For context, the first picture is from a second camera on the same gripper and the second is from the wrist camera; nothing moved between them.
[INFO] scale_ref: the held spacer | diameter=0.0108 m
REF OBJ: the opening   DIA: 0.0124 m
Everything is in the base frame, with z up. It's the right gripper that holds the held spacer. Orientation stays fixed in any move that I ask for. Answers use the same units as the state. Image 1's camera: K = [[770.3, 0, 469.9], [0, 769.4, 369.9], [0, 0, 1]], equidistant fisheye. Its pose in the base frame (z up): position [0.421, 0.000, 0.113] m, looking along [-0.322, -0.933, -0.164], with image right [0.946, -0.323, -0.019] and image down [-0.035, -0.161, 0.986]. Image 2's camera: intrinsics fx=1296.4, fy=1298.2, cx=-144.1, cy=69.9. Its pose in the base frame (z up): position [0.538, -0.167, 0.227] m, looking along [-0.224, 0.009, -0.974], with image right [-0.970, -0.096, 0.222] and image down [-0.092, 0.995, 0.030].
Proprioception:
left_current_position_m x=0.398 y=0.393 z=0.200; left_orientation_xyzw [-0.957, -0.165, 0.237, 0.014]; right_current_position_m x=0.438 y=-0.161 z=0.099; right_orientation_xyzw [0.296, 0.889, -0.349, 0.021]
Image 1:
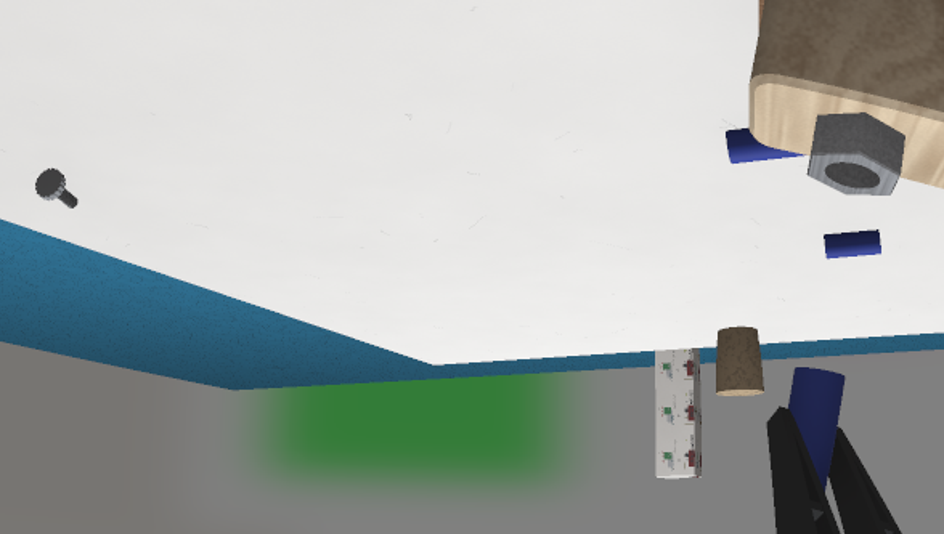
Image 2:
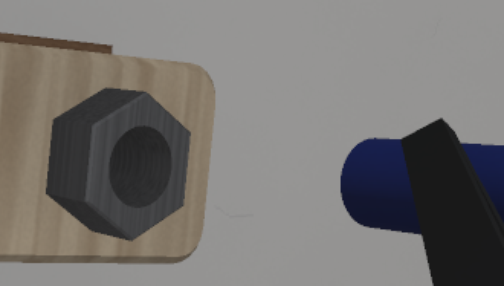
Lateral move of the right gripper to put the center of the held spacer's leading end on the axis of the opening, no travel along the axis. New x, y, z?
x=0.437 y=-0.158 z=0.099
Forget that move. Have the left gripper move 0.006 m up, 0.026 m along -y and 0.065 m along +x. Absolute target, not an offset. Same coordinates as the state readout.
x=0.463 y=0.367 z=0.206
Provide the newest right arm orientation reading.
[0.296, 0.889, -0.349, 0.021]
